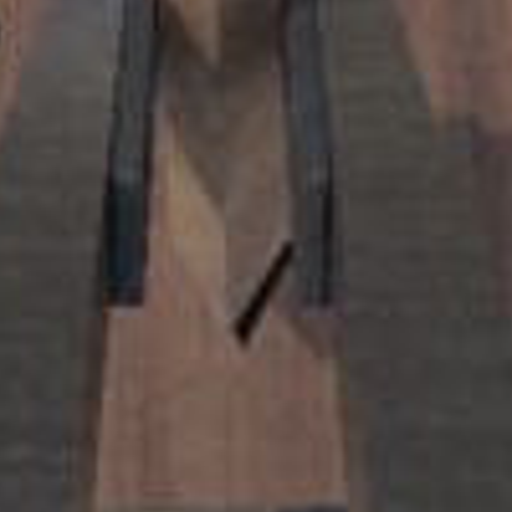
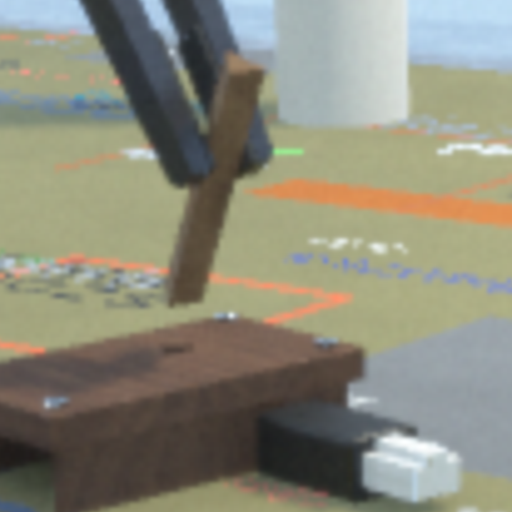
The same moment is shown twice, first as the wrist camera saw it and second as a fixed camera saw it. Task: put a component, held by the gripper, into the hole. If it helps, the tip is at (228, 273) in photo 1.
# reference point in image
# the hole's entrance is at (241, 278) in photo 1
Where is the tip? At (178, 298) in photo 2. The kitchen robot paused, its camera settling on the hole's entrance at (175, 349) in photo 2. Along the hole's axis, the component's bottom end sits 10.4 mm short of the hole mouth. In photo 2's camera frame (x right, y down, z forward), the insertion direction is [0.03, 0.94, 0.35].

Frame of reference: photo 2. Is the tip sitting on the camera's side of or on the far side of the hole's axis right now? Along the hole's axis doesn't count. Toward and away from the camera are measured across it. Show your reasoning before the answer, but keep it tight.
Tip at (178, 298), hole at (175, 349)
Gap along the axis ≈ 10.4 mm
Pushed straight in, it lands at (179, 348)
Its miss has a component of 0.8 px away from the camera
Scale that way ≈ 1.15 px/mm
Offset = 0.8 / 1.15 = 0.7 mm
Answer: far side
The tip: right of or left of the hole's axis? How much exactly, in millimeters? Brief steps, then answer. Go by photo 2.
Tip at (178, 298), hole at (175, 349)
Gap along the axis ≈ 10.4 mm
Pushed straight in, it lands at (179, 348)
Its miss has a component of 4.3 px right
Scale that way ≈ 4.92 px/mm
Offset = 4.3 / 4.92 = 0.9 mm
Answer: right, 0.9 mm
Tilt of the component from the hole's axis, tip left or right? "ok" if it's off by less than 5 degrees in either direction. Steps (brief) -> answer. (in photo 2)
Tip at (178, 298)
50 mm back along its center line: (236, 81)
If it were straight, that would be at (169, 47)
The difference has a component of 65.2 px right
At about 5.14 px/mm, that's 65.2 / 5.14 = 12.7 mm
Its tail end leans asin(12.7 / 50) = 15° that way, so its tip points left
Answer: left
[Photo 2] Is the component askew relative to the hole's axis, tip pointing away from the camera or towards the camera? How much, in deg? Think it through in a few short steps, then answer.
If it were straight, the component would be seen about 78° from end-on
It's seen about 59° from end-on
Its tail end leans 78 - 59 = 19° towards the camera, so its tip points away from the camera
Answer: away, 19 degrees
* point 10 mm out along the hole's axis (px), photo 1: (242, 272)
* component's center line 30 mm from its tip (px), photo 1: (220, 60)
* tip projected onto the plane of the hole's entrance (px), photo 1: (228, 278)
